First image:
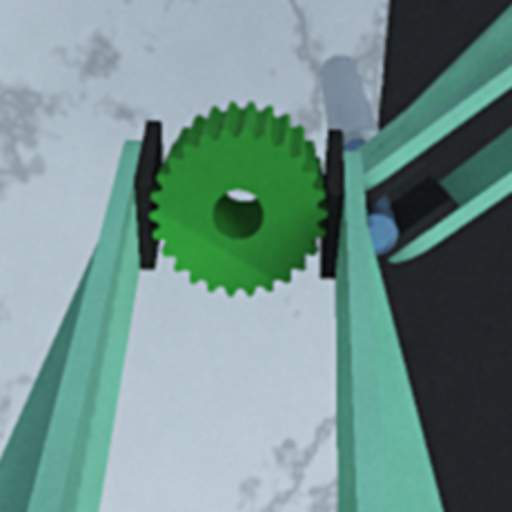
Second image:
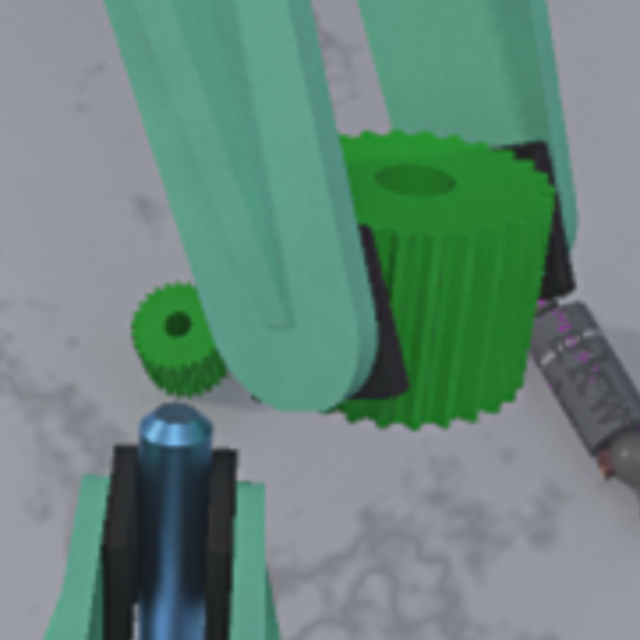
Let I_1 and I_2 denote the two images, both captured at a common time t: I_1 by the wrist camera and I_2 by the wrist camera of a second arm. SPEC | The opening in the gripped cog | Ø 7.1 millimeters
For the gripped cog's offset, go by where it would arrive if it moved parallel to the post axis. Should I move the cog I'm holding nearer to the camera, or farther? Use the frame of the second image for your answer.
I should move it nearer.

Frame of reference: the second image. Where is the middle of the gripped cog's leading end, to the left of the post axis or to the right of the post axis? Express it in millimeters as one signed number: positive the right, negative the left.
+19.6
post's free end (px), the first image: (376, 237)
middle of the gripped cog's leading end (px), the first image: (244, 178)
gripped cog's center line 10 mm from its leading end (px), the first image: (241, 197)
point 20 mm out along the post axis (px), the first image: (387, 285)
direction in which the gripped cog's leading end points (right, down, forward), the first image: [0.02, -0.34, 0.94]
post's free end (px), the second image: (176, 413)
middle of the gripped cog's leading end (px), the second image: (394, 364)
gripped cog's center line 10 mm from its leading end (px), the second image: (405, 266)
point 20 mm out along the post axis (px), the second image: (181, 200)
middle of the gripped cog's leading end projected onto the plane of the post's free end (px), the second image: (394, 366)
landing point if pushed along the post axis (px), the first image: (244, 178)
